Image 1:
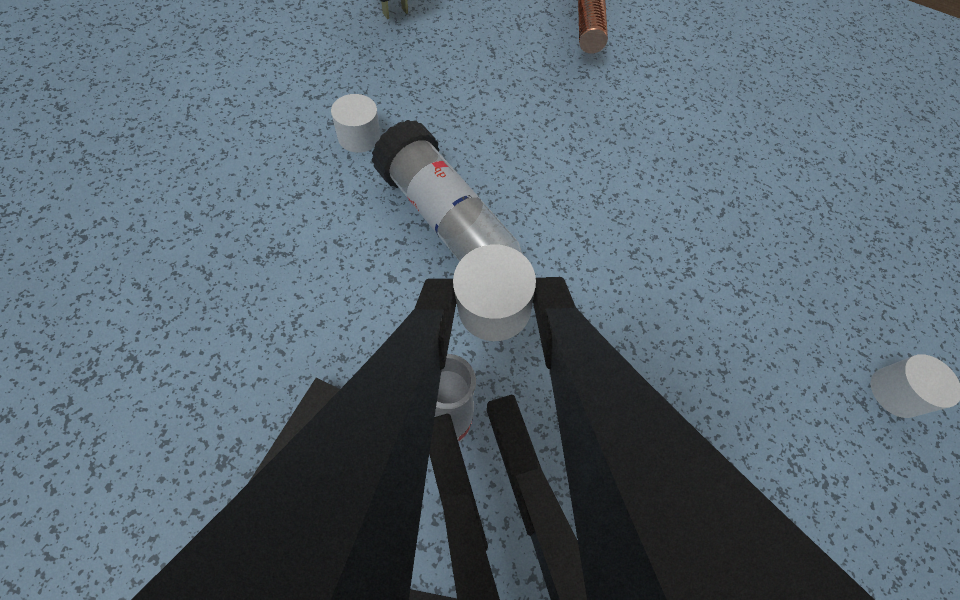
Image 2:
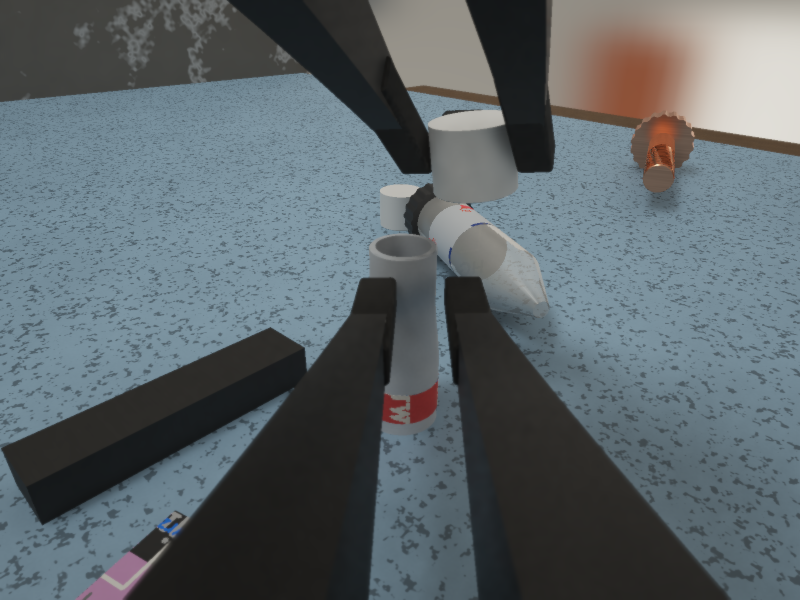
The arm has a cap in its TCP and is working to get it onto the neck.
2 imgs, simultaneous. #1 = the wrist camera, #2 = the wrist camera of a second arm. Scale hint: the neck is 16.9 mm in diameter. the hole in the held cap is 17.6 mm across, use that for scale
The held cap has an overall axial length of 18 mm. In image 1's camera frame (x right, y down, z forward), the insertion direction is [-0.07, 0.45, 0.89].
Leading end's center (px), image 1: (494, 306)
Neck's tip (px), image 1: (447, 380)
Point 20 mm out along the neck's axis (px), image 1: (449, 357)
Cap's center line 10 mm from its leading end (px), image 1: (494, 292)
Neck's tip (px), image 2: (403, 245)
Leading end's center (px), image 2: (475, 189)
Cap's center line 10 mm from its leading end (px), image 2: (473, 151)
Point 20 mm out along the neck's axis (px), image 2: (403, 165)
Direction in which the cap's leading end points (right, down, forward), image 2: [0.11, 0.87, 0.48]
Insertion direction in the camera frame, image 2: [-0.01, 0.88, 0.47]
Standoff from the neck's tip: 10 mm
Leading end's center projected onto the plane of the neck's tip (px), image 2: (473, 224)
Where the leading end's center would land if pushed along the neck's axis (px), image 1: (491, 320)
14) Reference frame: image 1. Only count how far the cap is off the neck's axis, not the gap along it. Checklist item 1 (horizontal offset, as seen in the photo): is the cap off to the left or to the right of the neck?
Right
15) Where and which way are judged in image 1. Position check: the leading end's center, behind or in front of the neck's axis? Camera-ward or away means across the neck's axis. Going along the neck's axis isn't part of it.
Behind
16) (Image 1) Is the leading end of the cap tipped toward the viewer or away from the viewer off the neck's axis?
Away
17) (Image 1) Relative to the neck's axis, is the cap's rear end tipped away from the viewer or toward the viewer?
Toward
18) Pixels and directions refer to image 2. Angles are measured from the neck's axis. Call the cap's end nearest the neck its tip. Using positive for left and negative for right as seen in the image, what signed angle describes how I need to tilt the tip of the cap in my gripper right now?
7°
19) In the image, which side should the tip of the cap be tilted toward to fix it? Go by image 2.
Left
